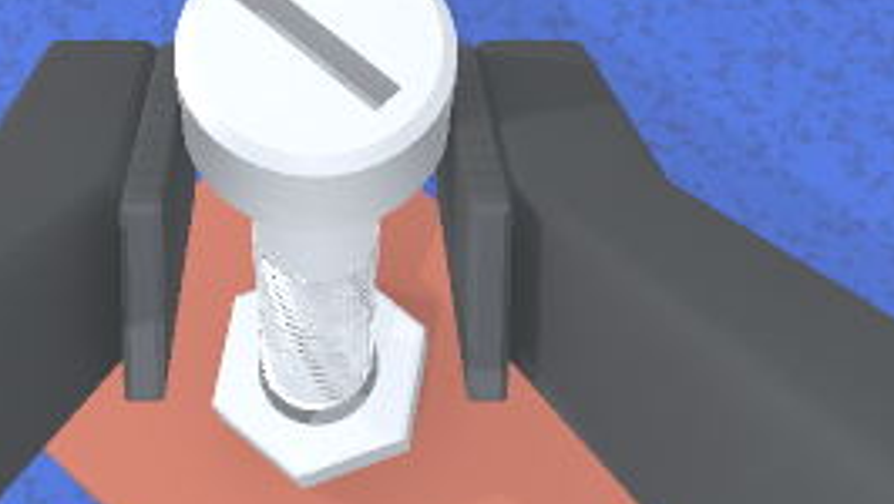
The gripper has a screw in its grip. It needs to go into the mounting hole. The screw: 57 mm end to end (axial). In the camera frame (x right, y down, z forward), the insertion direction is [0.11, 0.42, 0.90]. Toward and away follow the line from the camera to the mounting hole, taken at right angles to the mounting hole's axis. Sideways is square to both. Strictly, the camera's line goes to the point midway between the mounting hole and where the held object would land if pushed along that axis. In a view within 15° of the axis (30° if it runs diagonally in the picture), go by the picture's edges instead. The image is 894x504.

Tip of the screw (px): (315,358)
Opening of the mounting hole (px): (318,365)
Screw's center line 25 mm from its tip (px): (315,240)
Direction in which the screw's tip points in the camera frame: [0.00, 0.53, 0.85]
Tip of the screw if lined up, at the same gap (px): (313,355)
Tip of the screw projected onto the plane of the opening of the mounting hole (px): (320,368)
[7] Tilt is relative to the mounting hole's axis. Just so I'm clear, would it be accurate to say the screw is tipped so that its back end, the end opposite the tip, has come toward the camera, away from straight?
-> No
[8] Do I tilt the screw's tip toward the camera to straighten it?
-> No.
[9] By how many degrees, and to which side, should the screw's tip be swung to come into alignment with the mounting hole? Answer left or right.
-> 9 degrees, right
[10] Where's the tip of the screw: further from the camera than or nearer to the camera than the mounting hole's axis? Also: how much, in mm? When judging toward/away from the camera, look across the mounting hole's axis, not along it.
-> 0 mm
